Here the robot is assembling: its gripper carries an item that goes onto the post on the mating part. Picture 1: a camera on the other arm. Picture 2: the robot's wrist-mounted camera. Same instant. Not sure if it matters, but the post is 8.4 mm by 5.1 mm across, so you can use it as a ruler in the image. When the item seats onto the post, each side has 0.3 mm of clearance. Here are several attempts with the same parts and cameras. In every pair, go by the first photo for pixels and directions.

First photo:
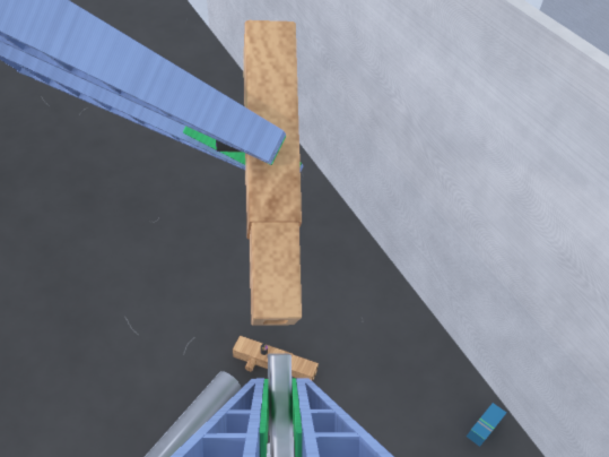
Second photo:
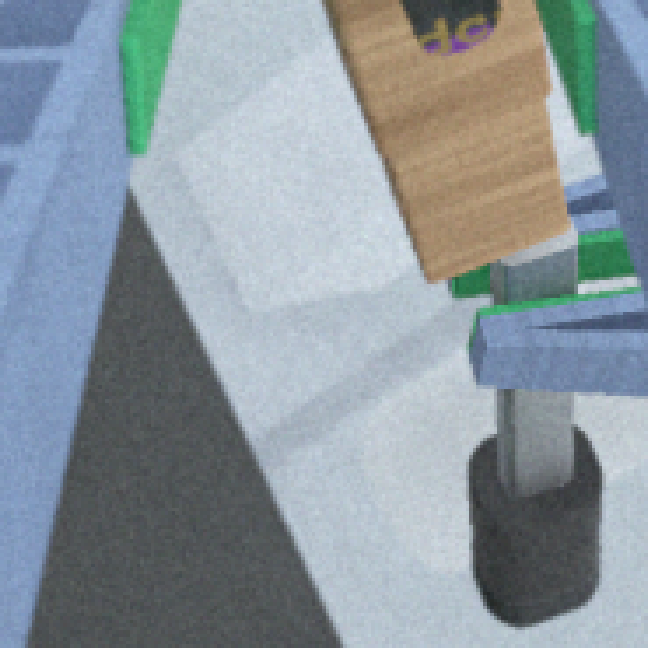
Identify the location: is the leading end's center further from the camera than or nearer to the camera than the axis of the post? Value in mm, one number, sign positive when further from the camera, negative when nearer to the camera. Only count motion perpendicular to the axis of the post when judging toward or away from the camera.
+5.6

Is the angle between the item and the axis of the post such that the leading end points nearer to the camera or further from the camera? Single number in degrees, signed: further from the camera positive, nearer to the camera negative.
-7

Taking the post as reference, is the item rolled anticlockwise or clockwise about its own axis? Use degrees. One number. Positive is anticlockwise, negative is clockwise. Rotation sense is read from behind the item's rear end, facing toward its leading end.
-1

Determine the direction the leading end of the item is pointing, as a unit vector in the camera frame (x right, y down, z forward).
[0.02, 1.00, -0.08]

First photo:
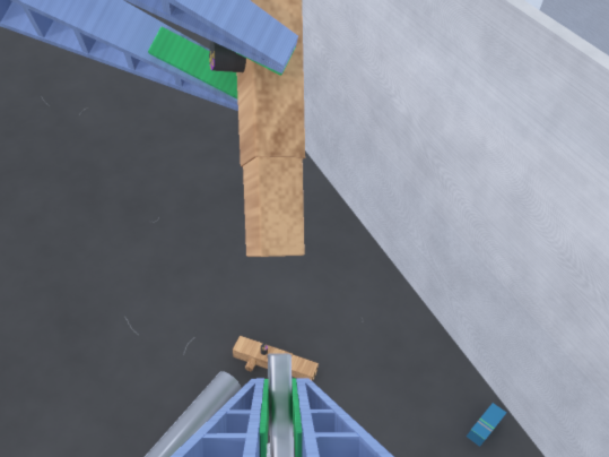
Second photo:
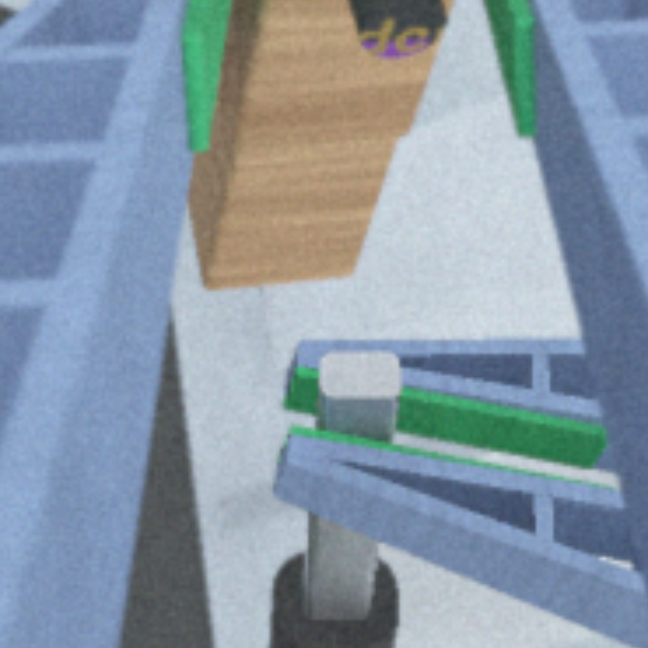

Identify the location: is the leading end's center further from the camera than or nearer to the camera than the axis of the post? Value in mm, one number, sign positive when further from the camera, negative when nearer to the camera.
+10.3

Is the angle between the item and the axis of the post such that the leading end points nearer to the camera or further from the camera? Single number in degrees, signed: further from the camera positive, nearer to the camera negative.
+7

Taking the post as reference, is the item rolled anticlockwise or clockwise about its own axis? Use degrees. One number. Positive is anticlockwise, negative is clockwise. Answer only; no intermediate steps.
+11

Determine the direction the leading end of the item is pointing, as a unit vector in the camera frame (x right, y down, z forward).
[0.03, 0.99, 0.16]
